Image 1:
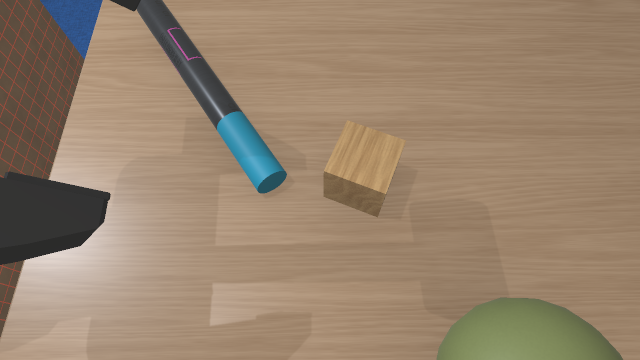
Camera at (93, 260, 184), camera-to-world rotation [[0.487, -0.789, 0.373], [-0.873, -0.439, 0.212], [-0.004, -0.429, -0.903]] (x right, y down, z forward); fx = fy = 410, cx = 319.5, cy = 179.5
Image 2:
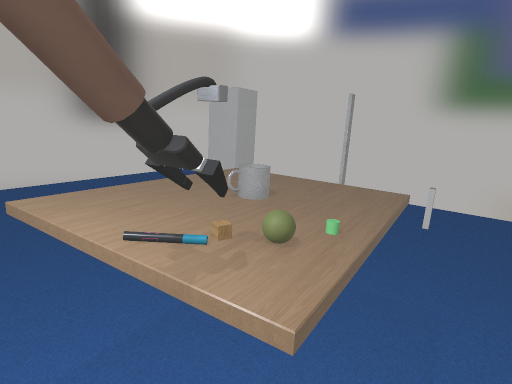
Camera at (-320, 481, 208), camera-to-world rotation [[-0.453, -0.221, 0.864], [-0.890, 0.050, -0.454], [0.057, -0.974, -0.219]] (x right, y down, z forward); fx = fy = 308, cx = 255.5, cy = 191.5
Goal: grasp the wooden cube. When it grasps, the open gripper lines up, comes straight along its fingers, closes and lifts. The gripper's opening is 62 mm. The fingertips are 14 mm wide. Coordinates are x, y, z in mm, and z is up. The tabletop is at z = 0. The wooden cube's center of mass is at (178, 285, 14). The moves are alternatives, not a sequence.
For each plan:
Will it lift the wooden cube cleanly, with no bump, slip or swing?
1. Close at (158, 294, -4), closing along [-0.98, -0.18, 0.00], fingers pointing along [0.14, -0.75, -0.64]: No.
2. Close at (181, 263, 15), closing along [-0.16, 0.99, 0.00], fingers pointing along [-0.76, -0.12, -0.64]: No.
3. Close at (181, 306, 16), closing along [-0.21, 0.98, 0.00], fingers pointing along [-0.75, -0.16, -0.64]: No.
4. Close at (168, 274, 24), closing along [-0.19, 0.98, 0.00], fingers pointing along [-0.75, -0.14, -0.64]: Yes.
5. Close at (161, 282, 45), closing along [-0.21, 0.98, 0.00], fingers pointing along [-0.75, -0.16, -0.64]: No.
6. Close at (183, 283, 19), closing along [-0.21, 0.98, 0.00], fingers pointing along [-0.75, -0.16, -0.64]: Yes.
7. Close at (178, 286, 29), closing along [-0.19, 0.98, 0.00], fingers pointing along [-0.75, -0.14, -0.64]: Yes.
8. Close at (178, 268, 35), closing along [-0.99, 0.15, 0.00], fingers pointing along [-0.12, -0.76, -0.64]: No.
